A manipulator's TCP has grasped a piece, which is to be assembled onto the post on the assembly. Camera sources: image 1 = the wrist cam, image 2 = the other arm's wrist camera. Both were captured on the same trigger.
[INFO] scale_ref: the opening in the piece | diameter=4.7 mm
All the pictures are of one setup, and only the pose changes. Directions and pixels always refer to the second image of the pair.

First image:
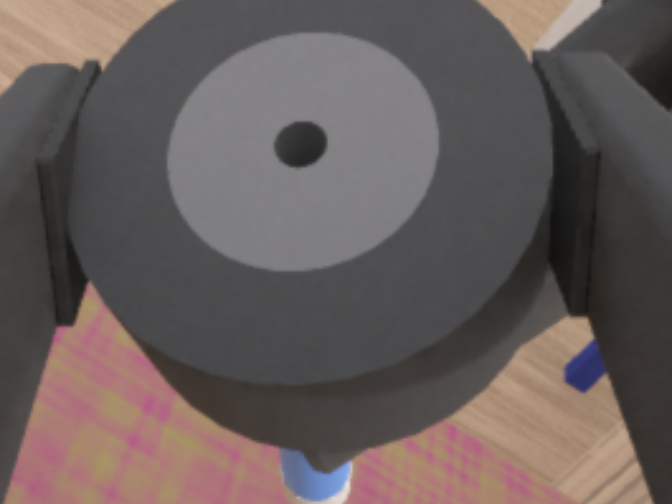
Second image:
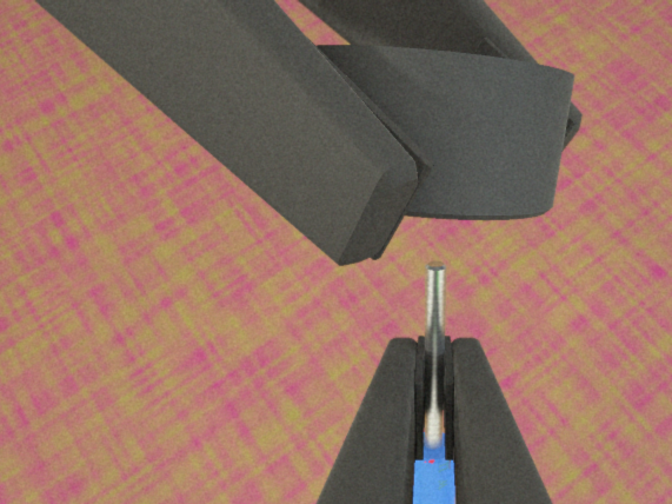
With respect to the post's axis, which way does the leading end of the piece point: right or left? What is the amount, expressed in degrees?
4° left

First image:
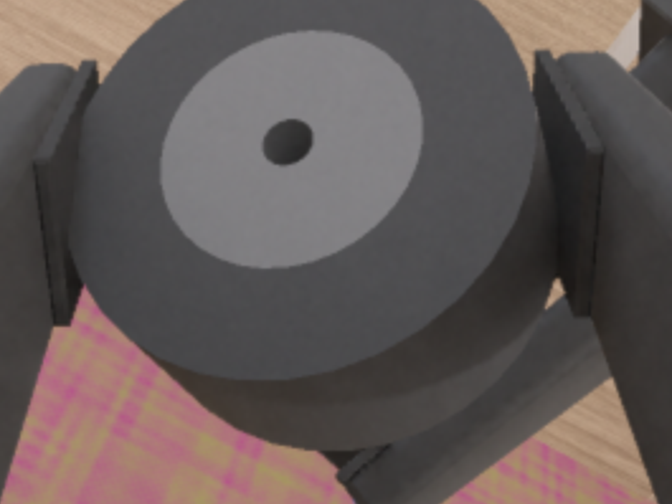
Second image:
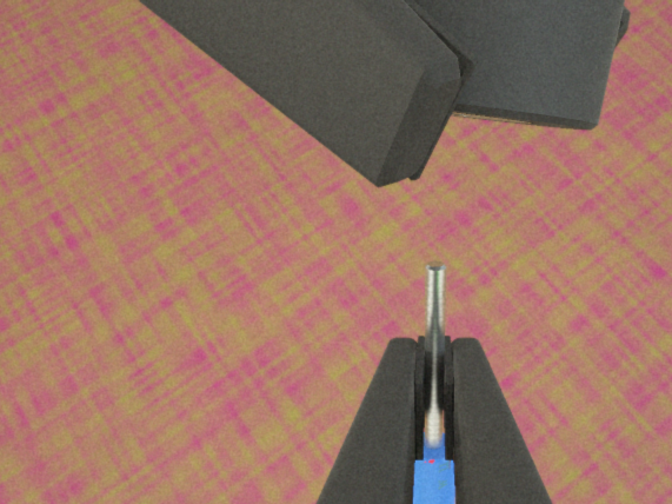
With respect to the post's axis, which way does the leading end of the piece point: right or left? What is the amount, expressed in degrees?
5° left

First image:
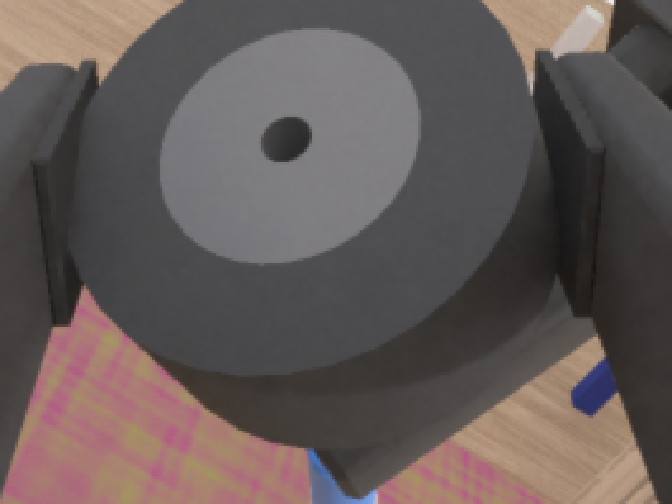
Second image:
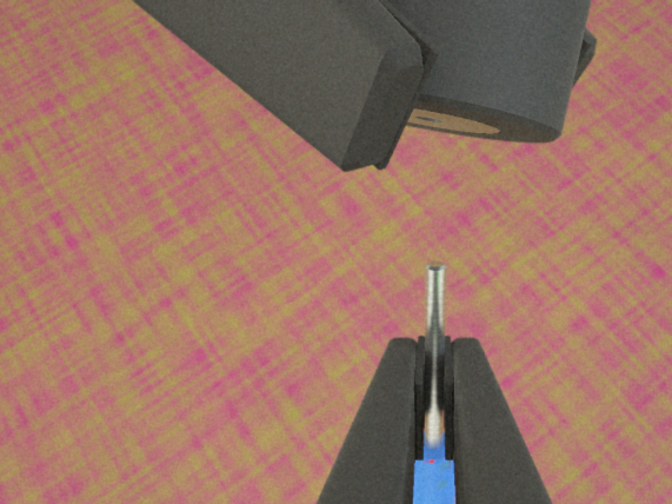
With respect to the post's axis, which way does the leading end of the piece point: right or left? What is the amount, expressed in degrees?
9° left
